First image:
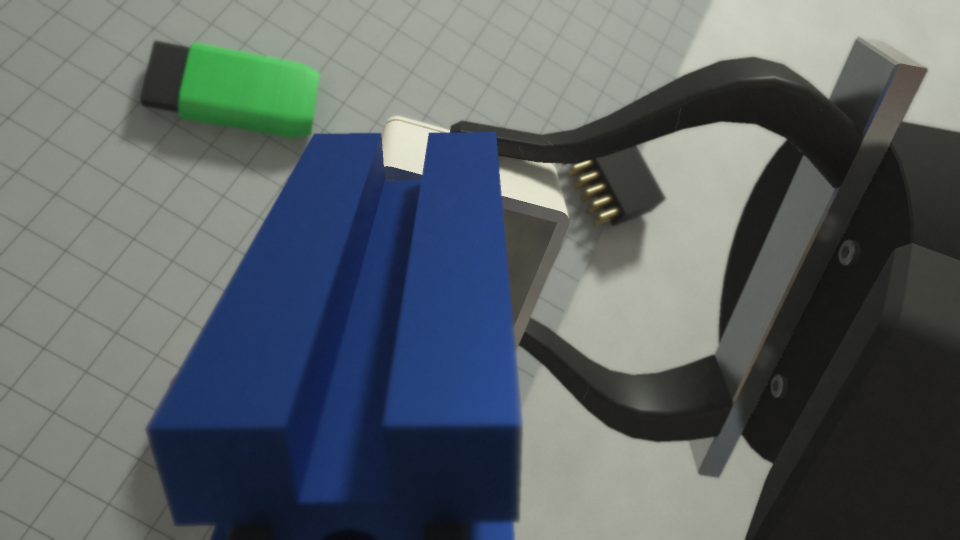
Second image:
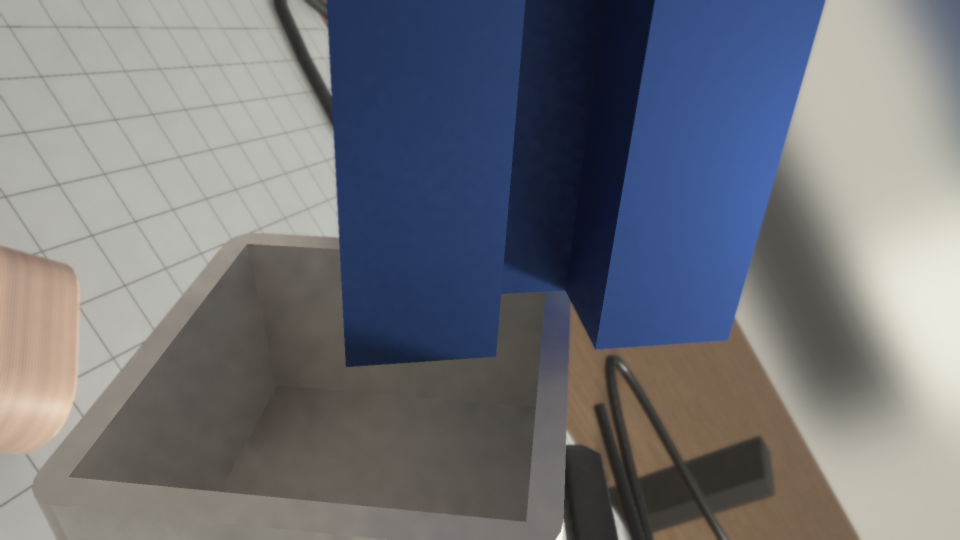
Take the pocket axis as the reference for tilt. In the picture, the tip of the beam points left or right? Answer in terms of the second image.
left
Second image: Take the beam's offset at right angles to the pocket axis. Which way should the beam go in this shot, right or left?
It should go left.
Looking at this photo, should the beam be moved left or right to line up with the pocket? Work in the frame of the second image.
It should be moved left.
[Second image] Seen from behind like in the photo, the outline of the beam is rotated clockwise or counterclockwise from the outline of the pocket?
counterclockwise
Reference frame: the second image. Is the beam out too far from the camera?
Yes
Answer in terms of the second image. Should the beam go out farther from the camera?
No
